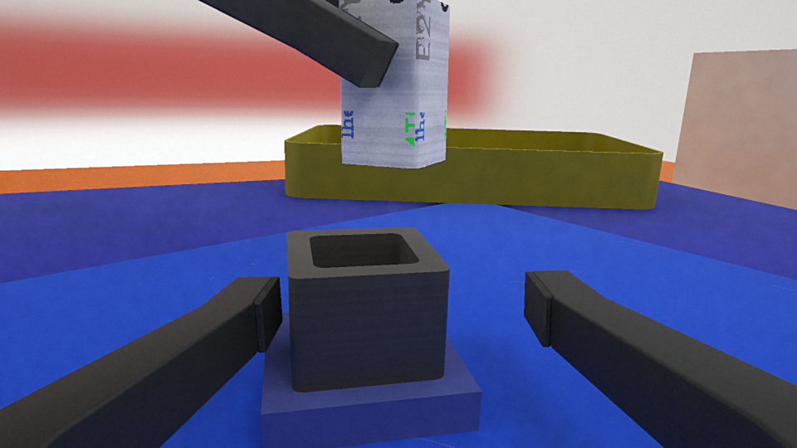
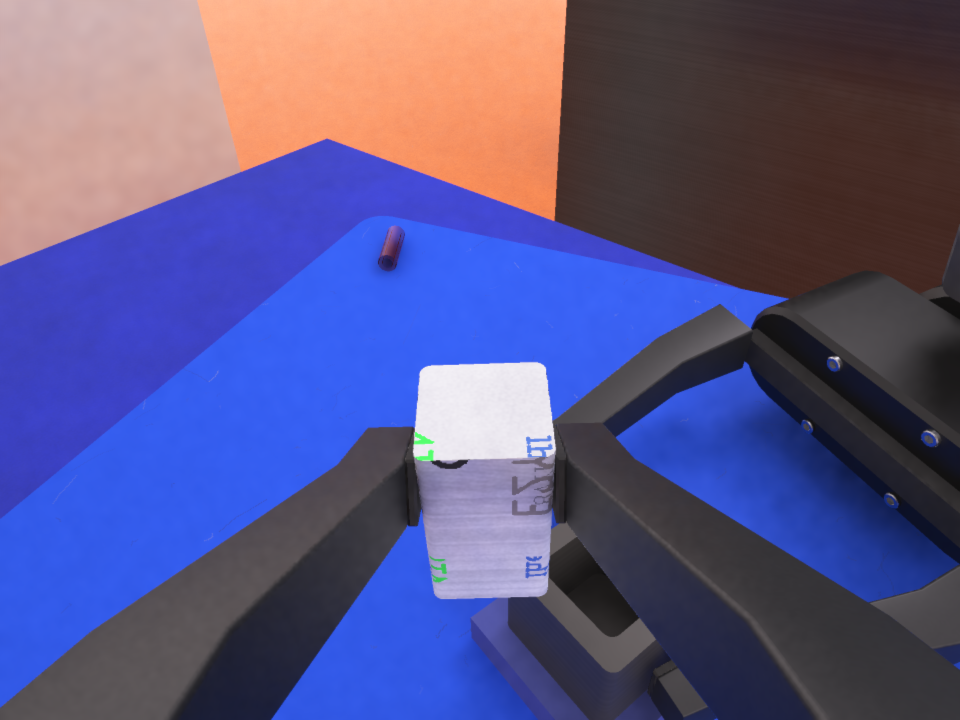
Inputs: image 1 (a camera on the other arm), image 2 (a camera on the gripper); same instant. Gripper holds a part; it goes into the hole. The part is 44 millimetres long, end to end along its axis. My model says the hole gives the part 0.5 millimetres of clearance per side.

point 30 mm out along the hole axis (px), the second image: (624, 492)
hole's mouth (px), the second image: (609, 572)
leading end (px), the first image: (395, 161)
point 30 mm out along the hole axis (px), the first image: (362, 127)
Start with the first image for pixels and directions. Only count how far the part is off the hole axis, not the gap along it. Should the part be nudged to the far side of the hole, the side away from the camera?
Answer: No
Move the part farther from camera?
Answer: No
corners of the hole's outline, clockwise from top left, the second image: (536, 565), (608, 513), (684, 579), (611, 641)
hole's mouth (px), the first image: (361, 248)
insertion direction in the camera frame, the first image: [-0.03, 0.96, 0.27]
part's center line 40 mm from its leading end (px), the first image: (396, 16)
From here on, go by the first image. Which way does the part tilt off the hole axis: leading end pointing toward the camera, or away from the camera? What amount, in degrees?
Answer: toward, 1°
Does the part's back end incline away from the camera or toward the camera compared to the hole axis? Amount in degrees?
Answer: away, 1°
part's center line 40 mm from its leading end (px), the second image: (484, 421)
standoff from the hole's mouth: 17.9 mm
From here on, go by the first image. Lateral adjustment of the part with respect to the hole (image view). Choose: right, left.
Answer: Left
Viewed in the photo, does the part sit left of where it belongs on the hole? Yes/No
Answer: No
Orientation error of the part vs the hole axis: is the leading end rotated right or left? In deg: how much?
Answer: right, 1°
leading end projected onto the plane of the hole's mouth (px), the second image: (490, 593)
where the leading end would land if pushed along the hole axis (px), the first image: (393, 220)
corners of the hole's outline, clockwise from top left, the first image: (308, 236), (399, 232), (422, 263), (313, 268)
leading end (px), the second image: (489, 548)
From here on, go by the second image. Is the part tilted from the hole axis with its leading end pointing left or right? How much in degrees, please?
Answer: right, 1°
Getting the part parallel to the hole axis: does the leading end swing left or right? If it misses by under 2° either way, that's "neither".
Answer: neither
